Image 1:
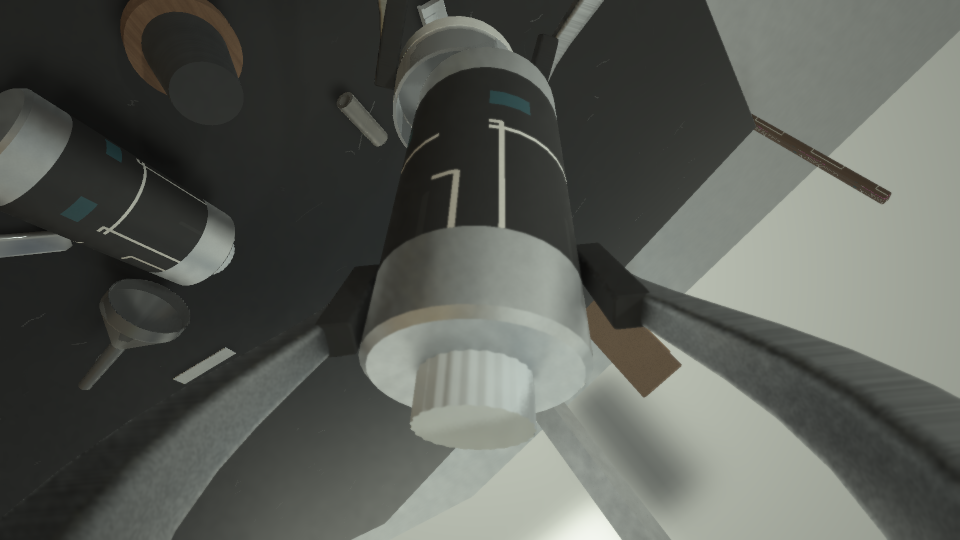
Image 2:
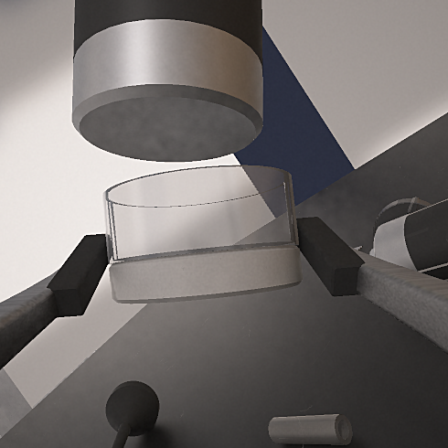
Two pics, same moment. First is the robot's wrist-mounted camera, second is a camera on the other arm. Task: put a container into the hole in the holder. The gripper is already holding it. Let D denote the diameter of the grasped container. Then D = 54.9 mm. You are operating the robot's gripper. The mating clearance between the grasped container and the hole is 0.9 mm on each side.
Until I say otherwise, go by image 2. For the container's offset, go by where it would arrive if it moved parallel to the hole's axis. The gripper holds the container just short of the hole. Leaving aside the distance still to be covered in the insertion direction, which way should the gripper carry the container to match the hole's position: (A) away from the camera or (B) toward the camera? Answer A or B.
A

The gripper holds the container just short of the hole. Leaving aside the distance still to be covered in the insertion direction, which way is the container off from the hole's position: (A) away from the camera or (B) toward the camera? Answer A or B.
B

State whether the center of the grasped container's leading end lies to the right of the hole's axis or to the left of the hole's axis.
Left

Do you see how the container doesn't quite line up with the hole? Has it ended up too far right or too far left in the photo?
It's ended up too far left.

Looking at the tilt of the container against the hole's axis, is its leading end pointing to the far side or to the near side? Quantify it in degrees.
Near side, 2°
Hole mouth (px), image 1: x=460, y=117
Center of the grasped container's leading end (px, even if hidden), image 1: x=485, y=115
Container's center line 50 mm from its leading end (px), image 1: x=482, y=196
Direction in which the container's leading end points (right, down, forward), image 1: [0.04, -0.77, 0.63]
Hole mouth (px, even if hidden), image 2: x=196, y=190
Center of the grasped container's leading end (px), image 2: x=168, y=136
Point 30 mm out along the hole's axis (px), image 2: x=187, y=99
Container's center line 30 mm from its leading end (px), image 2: x=169, y=39
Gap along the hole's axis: 14.6 mm
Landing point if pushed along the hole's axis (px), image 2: x=173, y=185
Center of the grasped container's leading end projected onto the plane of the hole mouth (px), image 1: x=482, y=97
